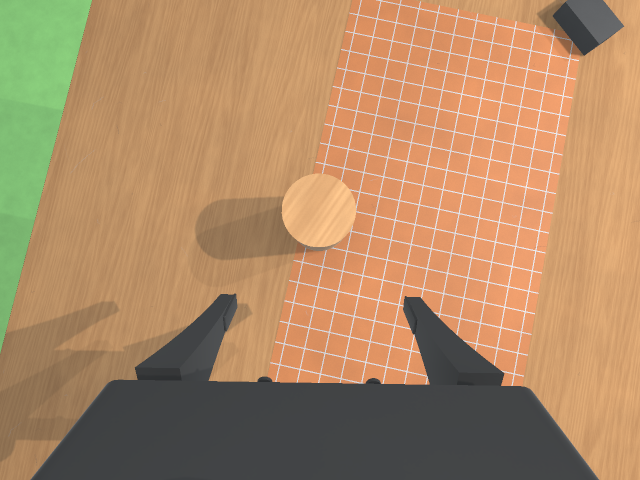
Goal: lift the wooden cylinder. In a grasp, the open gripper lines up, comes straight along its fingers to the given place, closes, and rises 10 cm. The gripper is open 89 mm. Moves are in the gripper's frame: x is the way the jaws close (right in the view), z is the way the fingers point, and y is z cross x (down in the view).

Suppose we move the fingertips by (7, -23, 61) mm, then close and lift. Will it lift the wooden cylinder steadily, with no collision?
Yes

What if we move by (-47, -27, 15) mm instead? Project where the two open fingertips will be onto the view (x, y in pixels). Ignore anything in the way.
(153, 242) and (316, 244)

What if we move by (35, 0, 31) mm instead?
(306, 274) and (449, 276)

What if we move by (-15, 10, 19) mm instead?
(220, 296) and (368, 299)

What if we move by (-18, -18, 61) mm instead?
(230, 230) and (360, 231)
